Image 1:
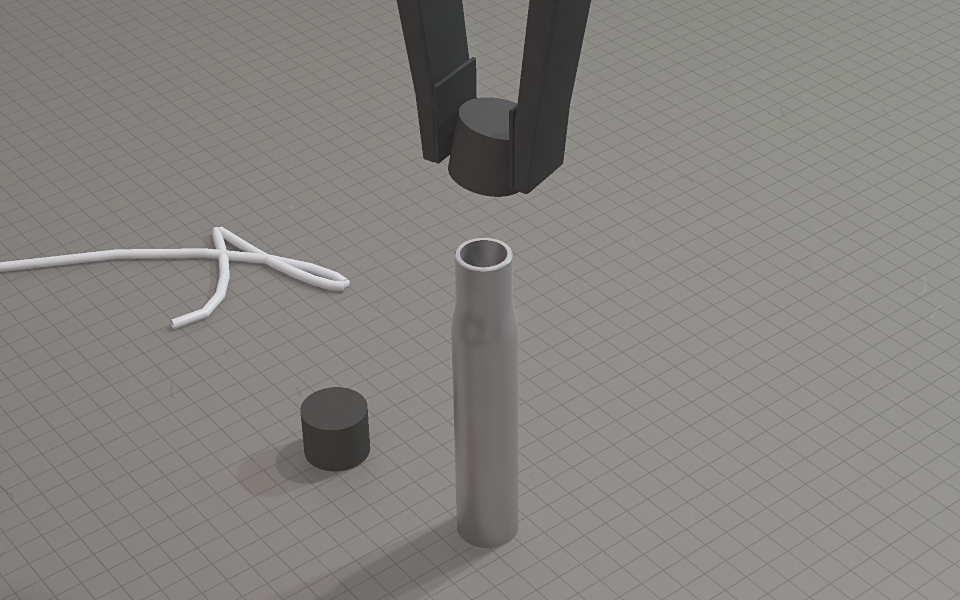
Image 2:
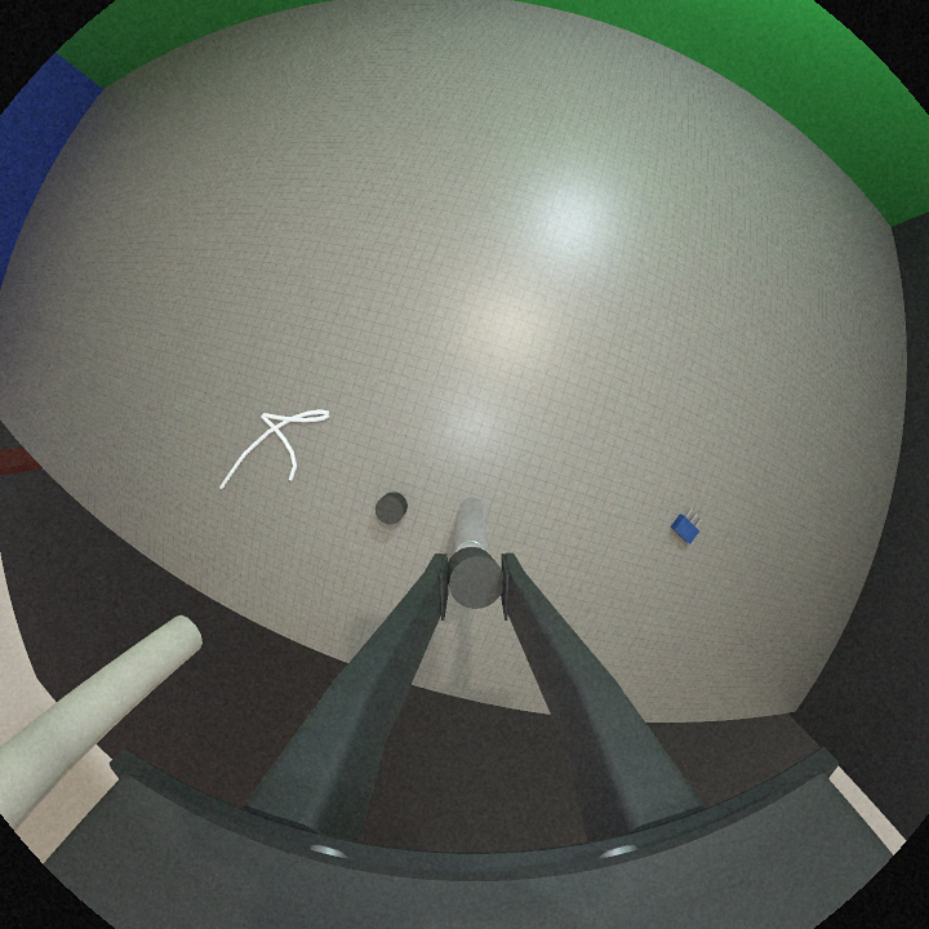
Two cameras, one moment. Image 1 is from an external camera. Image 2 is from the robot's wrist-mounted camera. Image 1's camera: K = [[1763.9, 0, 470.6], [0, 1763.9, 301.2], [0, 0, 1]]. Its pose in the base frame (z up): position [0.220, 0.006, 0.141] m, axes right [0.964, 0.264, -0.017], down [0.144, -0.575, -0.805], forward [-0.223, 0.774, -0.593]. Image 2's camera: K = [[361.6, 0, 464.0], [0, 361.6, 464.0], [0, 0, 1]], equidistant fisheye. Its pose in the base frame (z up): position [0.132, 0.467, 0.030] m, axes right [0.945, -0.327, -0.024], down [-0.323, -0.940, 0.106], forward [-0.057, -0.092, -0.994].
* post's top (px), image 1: x=483, y=253
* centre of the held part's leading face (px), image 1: x=487, y=175
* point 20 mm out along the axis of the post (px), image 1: x=482, y=194
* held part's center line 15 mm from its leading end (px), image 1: x=497, y=128
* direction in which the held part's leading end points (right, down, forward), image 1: [-0.17, 0.80, 0.57]
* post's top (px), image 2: x=471, y=556
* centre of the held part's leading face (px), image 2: x=470, y=570
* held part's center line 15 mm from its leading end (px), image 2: x=476, y=580
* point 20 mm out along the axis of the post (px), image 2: x=470, y=571
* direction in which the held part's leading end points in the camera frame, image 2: [-0.12, 0.01, 0.99]
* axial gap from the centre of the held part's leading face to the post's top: 25.0 mm
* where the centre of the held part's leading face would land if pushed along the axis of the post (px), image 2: x=471, y=551
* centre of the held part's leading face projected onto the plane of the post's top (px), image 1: x=488, y=249
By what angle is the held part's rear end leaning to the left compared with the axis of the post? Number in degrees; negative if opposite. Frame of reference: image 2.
-8
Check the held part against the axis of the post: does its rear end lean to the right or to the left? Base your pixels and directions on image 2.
right
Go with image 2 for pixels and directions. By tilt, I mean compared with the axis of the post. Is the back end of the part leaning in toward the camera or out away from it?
toward
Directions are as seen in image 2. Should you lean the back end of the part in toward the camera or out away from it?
away
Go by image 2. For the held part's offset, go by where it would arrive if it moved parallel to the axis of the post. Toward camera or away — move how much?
2.4 mm away from the camera.
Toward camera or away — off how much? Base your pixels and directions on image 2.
2.4 mm toward the camera.
